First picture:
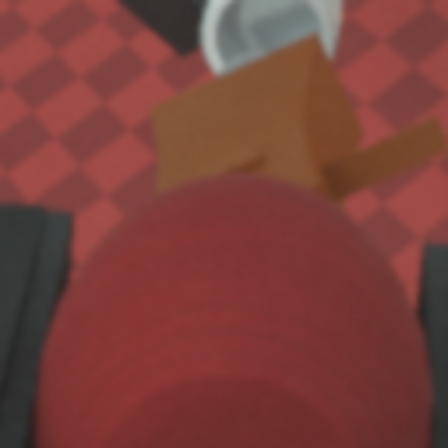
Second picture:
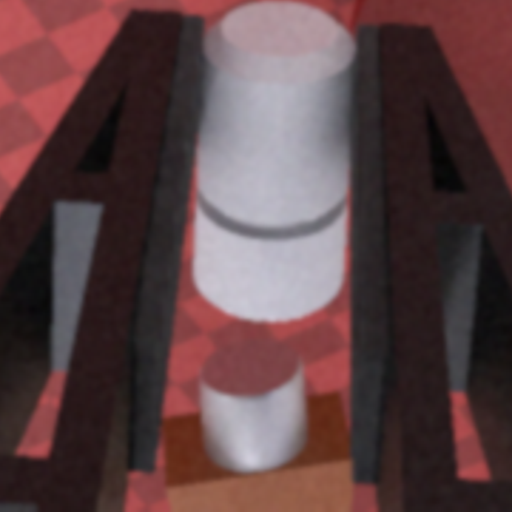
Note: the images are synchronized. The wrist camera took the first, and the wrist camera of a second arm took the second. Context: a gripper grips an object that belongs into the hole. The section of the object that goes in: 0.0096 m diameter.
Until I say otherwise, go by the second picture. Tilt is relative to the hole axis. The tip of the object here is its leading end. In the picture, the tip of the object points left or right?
left
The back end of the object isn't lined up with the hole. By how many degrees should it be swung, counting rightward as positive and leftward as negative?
-6.8°
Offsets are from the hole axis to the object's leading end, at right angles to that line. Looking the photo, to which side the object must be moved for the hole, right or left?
Right
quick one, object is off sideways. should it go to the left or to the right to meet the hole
to the right
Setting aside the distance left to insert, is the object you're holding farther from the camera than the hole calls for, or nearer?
Farther
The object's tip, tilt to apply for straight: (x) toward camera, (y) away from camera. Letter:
x
